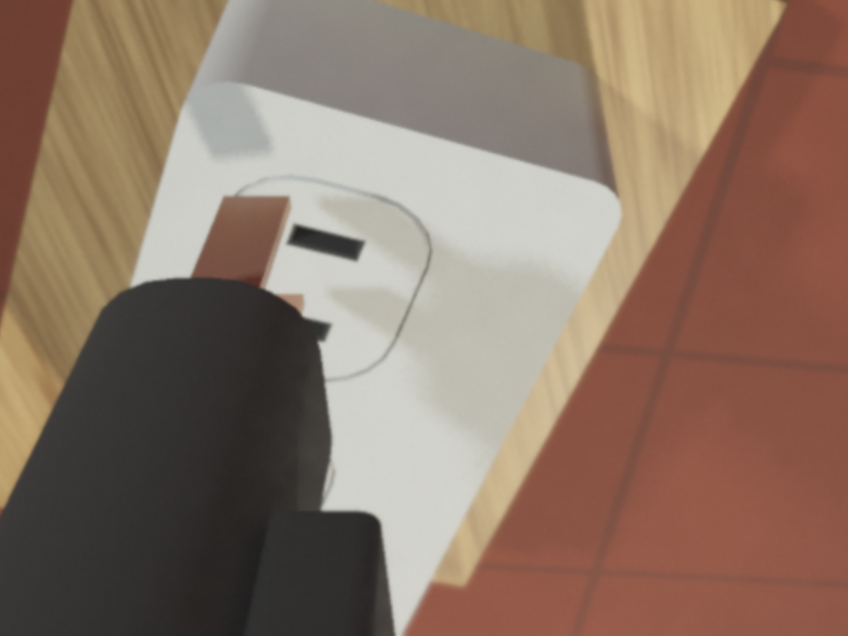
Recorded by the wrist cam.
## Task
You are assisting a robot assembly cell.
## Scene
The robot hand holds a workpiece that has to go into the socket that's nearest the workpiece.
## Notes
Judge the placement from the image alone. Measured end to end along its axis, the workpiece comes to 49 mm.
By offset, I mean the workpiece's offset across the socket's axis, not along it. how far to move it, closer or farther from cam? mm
farther, 10.9 mm

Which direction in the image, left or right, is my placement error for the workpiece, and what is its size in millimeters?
Left, 5.1 mm

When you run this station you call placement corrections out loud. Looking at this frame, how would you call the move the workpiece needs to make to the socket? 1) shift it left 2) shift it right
2

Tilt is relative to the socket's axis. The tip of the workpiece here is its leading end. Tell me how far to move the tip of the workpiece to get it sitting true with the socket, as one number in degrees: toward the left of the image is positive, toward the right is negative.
2.9°

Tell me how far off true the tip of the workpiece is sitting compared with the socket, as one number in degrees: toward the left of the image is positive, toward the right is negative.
-2.9°

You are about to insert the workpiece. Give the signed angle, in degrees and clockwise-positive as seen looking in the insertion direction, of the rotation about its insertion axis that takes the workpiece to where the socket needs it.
+21.1°

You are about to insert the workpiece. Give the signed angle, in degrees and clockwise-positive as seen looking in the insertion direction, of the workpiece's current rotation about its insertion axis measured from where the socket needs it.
-21.1°

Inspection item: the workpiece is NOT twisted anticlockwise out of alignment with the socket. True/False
False
